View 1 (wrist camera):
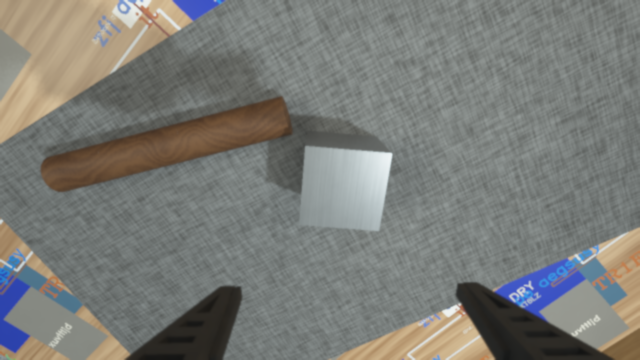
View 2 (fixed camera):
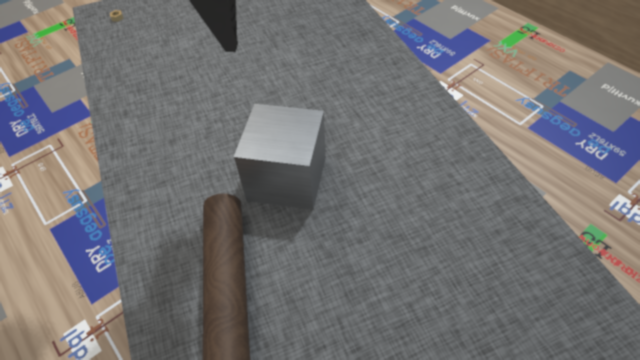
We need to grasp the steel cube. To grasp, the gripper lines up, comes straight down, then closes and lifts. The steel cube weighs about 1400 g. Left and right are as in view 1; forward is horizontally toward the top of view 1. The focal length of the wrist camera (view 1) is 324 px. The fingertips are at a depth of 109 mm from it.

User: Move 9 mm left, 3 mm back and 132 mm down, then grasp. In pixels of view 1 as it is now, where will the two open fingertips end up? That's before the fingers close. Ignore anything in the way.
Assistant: (270, 177) and (369, 176)

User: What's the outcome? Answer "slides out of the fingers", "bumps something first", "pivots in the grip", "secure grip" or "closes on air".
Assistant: bumps something first

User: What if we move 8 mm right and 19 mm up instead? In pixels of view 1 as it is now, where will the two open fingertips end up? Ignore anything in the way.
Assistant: (254, 334) and (508, 330)

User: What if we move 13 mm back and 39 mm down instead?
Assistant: (262, 260) and (417, 258)

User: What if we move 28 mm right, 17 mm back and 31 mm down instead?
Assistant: (322, 277) and (484, 275)
